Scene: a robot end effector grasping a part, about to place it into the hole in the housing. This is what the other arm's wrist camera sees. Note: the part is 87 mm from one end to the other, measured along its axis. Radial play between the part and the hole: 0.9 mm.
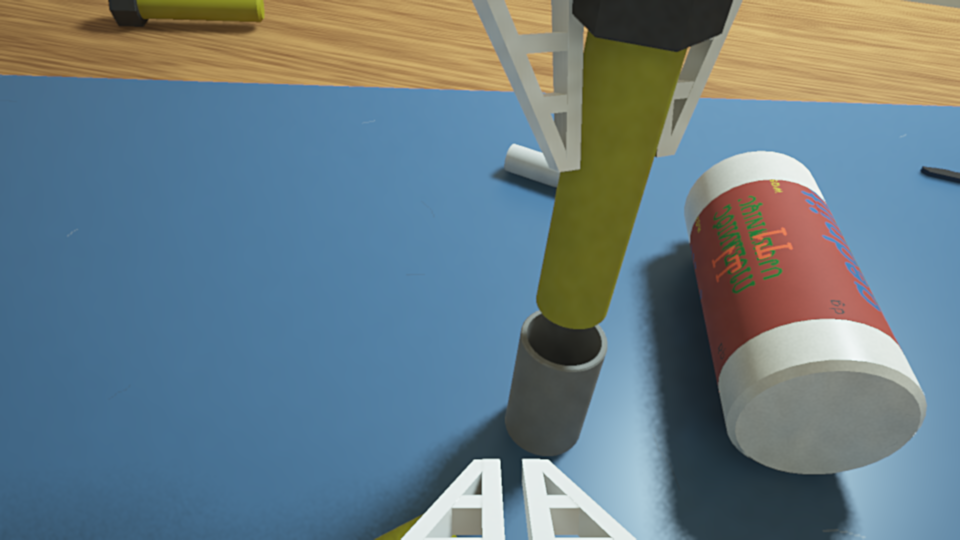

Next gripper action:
It's lined up and straight, so slide it straight in.
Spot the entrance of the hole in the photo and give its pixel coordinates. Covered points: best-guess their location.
[564, 336]
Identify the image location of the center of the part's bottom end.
[570, 308]
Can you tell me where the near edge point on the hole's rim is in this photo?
[557, 364]
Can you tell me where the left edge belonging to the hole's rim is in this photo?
[527, 327]
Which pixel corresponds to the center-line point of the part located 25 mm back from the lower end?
[589, 229]
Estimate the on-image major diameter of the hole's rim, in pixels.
76 px
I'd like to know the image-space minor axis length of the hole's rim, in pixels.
54 px
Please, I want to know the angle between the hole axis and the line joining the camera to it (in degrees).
45°
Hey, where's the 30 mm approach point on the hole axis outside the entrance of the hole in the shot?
[586, 248]
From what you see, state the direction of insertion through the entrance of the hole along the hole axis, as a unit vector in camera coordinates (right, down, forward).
[-0.08, 0.75, 0.65]
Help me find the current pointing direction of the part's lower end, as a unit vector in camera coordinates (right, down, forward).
[-0.08, 0.75, 0.65]
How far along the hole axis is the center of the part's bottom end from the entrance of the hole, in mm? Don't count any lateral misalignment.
11 mm
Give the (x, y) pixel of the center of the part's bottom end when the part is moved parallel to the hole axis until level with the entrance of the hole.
[563, 337]
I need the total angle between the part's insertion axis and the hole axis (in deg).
0°
